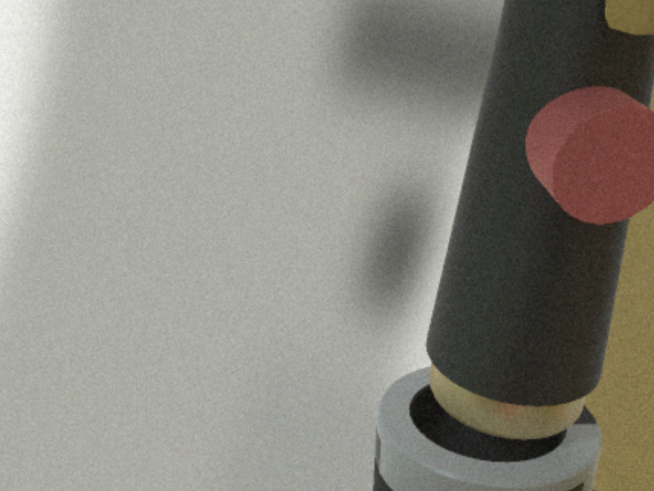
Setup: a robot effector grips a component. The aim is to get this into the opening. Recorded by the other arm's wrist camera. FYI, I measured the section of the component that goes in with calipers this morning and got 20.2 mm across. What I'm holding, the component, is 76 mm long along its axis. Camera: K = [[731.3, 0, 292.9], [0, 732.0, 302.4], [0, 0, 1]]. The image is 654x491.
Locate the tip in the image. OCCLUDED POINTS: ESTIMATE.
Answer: [503, 392]

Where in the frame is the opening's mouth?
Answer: [486, 415]

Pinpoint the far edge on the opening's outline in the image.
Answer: [491, 378]

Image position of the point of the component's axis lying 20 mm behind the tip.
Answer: [530, 260]

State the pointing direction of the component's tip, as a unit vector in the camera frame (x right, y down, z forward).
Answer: [-0.02, 0.86, 0.51]

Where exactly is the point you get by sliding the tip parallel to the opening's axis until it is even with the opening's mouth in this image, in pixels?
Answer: [500, 416]

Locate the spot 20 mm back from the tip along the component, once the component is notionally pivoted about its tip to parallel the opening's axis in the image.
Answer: [522, 254]

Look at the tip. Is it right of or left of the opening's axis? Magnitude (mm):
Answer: 1.9 mm right

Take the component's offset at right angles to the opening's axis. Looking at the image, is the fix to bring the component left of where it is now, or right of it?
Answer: The fix is to bring it left.

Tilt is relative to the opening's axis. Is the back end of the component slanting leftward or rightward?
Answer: It slants rightward.

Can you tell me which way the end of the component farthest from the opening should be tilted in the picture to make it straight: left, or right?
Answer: Left

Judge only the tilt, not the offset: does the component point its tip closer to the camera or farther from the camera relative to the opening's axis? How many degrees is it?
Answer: 5 degrees farther

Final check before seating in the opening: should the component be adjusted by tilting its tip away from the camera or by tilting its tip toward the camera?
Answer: It should be adjusted by tilting its tip 5° toward the camera.
